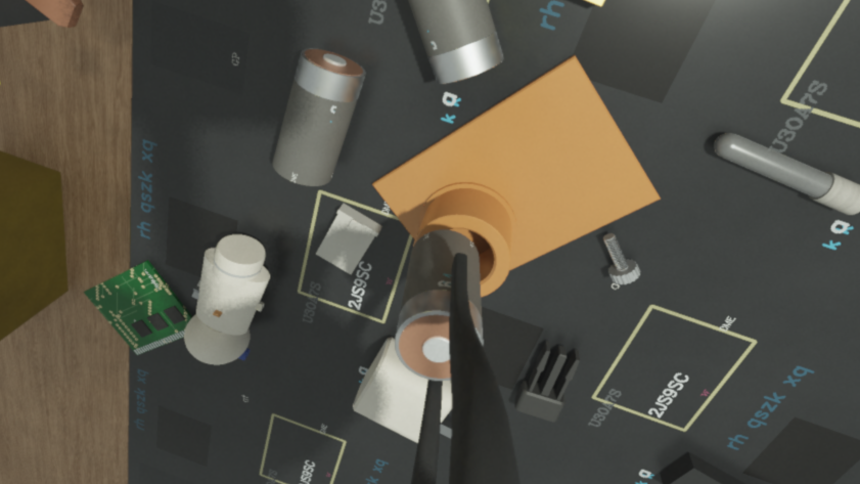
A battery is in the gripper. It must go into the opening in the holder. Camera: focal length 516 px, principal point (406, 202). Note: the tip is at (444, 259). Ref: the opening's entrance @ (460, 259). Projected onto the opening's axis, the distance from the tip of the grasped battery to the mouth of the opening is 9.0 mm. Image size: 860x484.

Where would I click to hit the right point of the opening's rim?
(493, 267)
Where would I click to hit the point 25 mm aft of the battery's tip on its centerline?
(441, 297)
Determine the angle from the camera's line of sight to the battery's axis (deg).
31
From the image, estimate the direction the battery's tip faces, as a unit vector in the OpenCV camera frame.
[0.10, -0.42, 0.90]
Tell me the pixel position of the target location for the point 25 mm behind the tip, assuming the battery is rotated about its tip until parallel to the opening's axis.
(434, 298)
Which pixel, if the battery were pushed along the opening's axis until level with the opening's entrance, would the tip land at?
(447, 247)
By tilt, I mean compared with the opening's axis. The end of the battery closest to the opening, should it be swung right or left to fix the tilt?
It should be swung right.
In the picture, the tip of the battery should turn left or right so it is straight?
right
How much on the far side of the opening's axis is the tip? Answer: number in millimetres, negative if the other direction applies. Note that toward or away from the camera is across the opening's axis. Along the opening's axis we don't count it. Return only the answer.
-4
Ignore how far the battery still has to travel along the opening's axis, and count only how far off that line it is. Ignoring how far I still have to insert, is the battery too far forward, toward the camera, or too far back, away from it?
It's too far forward.
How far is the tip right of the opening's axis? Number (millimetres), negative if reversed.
-6
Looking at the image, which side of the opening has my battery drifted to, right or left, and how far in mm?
Left, 6 mm
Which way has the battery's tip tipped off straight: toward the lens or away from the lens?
Away from the lens, by 2°.
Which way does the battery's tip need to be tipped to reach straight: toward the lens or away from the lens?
Toward the lens, by 2°.
